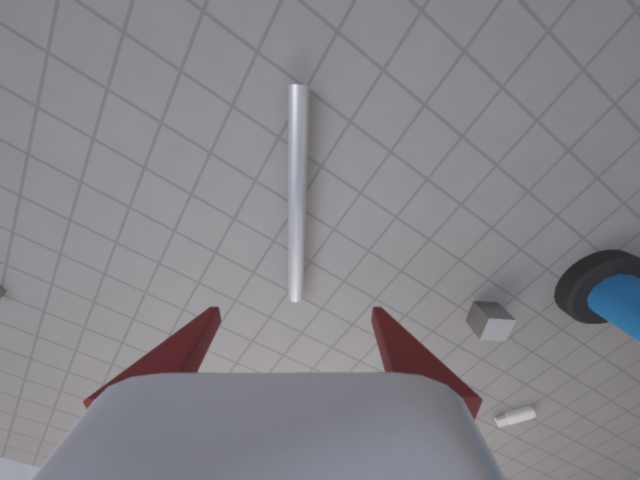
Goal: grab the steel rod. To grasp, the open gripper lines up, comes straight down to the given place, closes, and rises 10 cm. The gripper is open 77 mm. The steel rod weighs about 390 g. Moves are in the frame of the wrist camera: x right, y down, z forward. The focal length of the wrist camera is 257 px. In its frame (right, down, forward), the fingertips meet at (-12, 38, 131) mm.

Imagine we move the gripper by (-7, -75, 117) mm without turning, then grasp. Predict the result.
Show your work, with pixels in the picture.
Open fingertips: (260, 201) and (340, 201)
Their height above the table: 8 mm
Way in: clear.
The fingers overlap it by 10 mm from their tips.
Width at the pads: 17 mm
Once gripped, the pads press on it head-on.
Weight: about 390 g
Center of mass: (297, 209), 8 mm horizontally from the middle of where it's gripped
The pads can hold that.
Answer: It's held firmly, and lifts cleanly.
